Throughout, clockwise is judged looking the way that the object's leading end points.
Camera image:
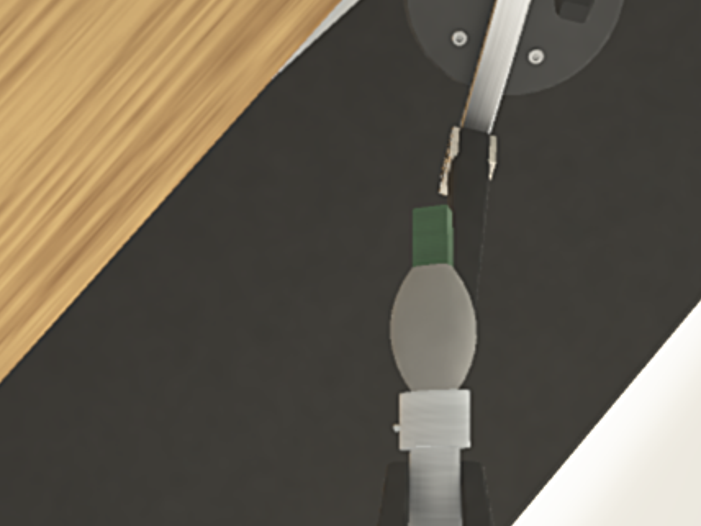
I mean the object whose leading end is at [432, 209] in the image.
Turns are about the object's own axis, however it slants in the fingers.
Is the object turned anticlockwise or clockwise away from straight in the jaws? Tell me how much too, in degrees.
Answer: 16° anticlockwise
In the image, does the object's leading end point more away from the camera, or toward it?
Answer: Away
